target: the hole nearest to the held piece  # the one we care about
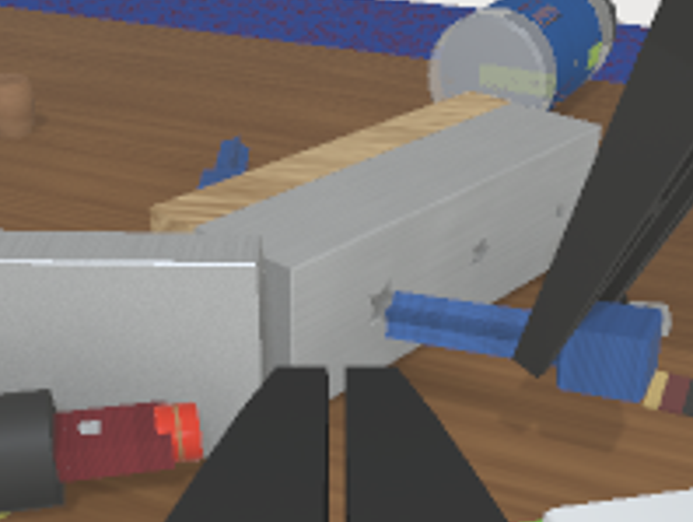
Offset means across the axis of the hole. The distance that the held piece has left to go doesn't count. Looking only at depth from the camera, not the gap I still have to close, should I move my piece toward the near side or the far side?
Toward the far side.
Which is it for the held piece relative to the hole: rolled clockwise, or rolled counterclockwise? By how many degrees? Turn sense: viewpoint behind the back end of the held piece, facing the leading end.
Can't tell exactly from this view: probably between 17° clockwise and 17° counterclockwise. A closer look or another angle would help.
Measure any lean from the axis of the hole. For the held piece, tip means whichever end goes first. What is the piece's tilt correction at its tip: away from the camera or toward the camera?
The tip needs 10° away from the camera.
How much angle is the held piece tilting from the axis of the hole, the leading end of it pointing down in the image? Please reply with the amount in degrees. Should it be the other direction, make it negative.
13
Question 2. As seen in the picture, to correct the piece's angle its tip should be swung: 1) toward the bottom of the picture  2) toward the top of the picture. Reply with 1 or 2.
2
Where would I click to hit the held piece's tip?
(393, 315)
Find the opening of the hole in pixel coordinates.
(383, 304)
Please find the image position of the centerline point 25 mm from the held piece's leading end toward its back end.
(492, 331)
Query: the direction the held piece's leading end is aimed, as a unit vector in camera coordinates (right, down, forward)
[-0.89, -0.20, 0.41]
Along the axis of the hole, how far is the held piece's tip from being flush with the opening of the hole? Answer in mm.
14 mm
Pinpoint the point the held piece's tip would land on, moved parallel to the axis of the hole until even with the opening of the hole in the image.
(350, 297)
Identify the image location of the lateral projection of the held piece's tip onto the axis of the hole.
(425, 321)
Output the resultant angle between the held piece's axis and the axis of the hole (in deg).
17
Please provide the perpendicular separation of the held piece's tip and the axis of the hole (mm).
15
